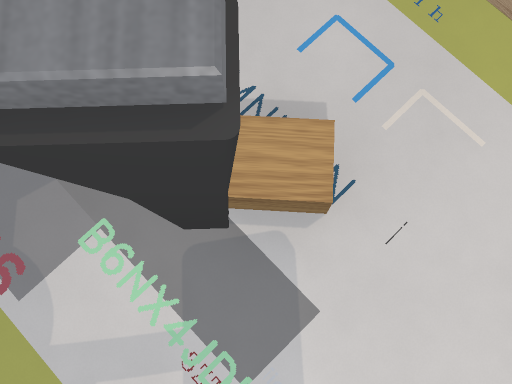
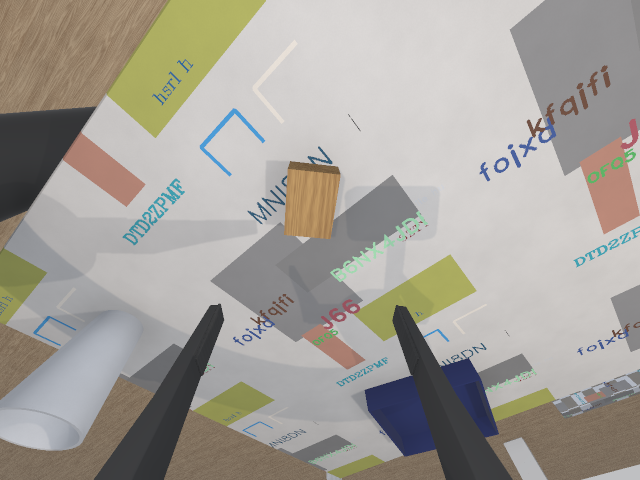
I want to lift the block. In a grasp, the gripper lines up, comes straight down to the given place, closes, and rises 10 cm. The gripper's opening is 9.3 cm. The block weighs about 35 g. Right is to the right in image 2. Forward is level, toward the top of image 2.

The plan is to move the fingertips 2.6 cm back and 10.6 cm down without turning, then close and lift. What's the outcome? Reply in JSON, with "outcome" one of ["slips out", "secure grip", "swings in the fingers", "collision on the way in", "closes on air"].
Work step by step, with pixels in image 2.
Open fingertips: (261, 248) and (359, 249)
Their height above the table: 1.6 cm
Way in: clear.
Between the pads: nothing. They close 1.0 cm to the side of it.
Answer: {"outcome": "closes on air"}

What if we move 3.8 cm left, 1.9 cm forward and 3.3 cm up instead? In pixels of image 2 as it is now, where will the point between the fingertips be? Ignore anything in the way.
(210, 342)

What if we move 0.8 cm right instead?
(323, 312)

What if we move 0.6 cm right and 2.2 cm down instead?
(319, 285)

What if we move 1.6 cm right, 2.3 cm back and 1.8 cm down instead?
(335, 317)

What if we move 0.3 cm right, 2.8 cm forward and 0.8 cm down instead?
(313, 261)

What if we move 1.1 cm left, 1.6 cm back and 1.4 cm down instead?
(291, 314)

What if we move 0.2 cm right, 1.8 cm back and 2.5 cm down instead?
(312, 303)

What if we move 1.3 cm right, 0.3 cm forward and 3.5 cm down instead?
(329, 268)
